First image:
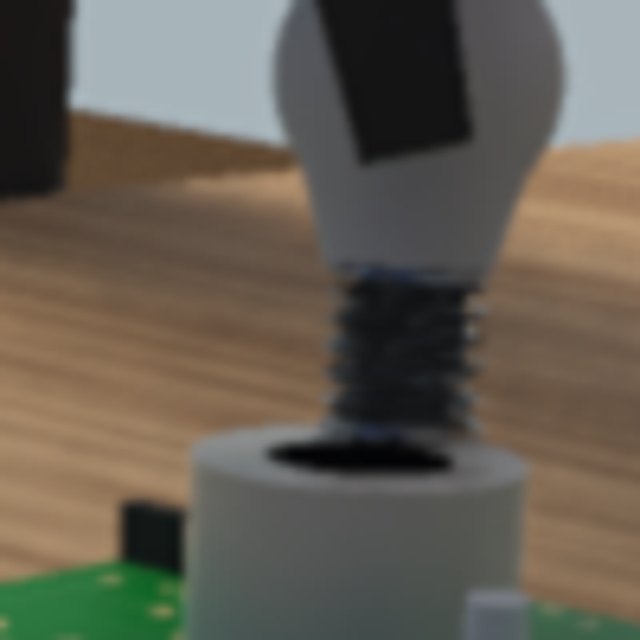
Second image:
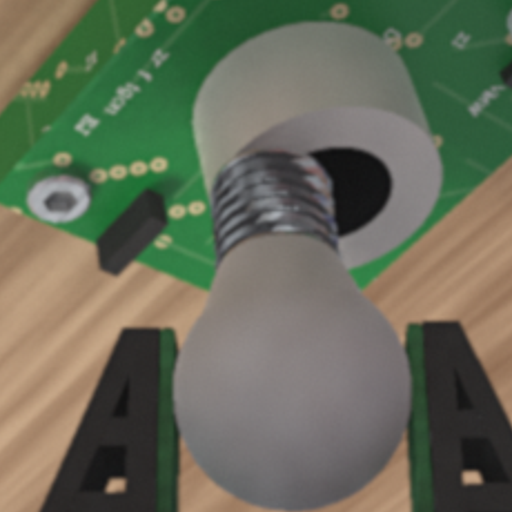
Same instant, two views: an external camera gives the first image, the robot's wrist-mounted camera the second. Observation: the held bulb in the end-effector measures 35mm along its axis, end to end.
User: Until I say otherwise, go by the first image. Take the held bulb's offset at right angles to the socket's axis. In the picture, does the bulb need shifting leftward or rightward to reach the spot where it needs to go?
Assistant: It needs shifting leftward.

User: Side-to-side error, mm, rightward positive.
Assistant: 3 mm

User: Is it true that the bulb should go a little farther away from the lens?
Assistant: No

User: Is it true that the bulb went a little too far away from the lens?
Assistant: Yes

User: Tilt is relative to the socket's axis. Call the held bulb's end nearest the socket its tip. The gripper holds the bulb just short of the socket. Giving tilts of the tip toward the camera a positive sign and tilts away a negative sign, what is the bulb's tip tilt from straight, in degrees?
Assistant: +6°
